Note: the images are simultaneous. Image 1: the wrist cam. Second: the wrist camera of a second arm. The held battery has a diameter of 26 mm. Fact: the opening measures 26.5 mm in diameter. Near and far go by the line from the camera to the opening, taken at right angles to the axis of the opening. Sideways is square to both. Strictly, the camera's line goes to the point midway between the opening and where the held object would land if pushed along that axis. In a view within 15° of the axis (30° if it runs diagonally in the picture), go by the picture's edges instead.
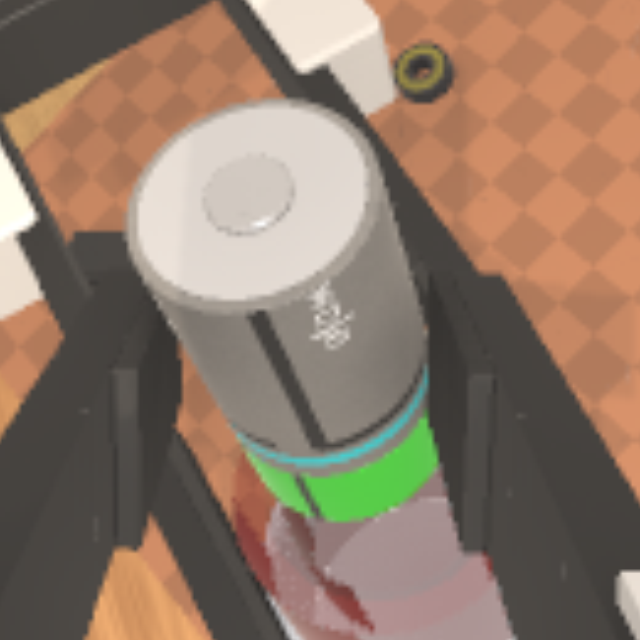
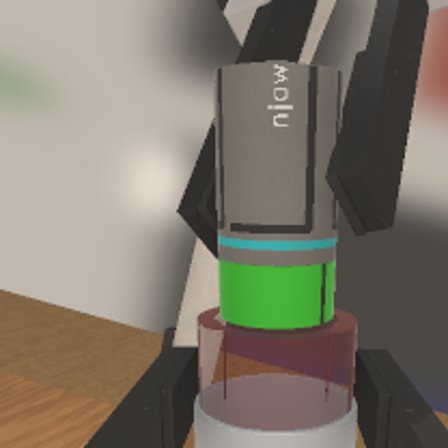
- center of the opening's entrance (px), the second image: [277, 318]
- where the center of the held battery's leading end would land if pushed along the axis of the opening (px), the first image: [352, 436]
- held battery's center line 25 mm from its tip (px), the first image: [306, 328]
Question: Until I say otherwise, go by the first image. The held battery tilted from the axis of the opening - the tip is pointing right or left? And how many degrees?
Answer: 0 degrees
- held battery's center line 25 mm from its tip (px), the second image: [277, 202]
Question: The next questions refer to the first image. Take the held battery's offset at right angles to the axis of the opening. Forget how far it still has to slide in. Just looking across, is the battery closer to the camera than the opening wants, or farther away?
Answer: farther away
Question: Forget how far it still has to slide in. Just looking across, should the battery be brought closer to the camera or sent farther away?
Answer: closer
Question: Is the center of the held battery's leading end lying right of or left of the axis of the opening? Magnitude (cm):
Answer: left, 0.1 cm
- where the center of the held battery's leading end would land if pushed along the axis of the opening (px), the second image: [276, 326]
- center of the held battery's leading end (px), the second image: [276, 315]
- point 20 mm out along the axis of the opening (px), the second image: [278, 234]
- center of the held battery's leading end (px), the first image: [349, 427]
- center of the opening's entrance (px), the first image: [380, 484]
